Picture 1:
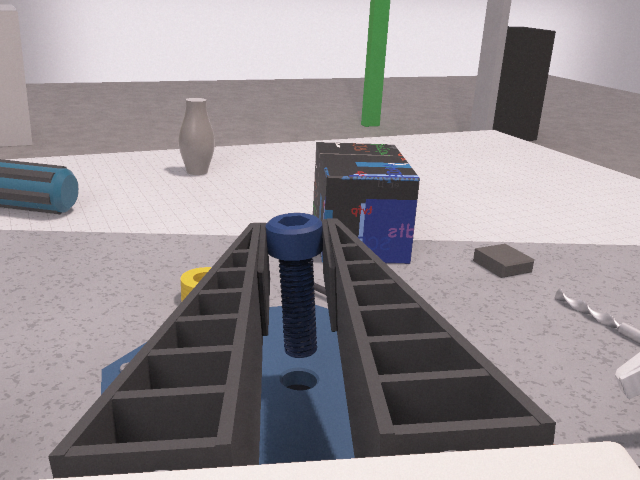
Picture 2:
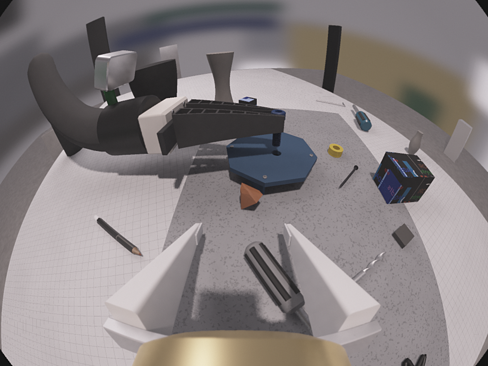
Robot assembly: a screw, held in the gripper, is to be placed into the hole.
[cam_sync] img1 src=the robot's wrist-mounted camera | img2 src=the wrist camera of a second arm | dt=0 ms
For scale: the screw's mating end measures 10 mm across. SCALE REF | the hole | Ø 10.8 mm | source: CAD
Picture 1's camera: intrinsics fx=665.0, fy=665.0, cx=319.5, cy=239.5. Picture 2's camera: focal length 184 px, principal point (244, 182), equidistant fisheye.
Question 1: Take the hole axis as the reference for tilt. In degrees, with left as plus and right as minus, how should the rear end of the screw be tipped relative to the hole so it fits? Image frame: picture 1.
-5.1°

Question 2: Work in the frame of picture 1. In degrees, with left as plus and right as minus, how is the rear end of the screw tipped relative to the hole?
+5.1°

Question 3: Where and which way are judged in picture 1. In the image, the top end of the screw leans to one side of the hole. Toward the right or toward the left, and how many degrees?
Toward the left, 5.1°

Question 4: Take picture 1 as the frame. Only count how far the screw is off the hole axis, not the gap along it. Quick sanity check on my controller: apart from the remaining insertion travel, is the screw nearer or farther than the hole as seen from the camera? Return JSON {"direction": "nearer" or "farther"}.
{"direction": "nearer"}
